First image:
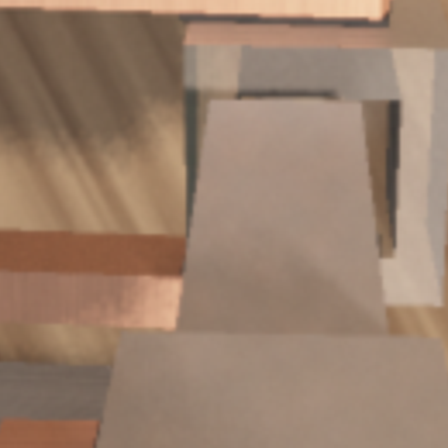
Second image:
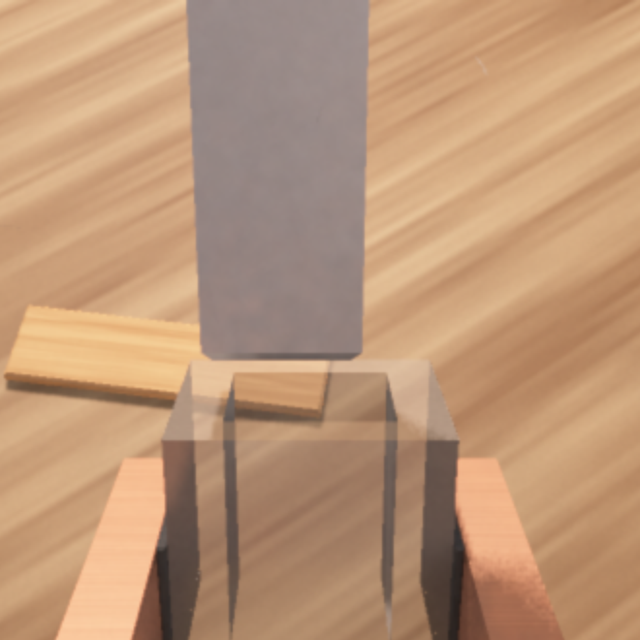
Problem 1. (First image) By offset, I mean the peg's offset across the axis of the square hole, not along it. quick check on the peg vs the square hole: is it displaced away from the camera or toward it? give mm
toward the camera, 3 mm
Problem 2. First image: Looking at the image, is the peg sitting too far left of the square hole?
Yes
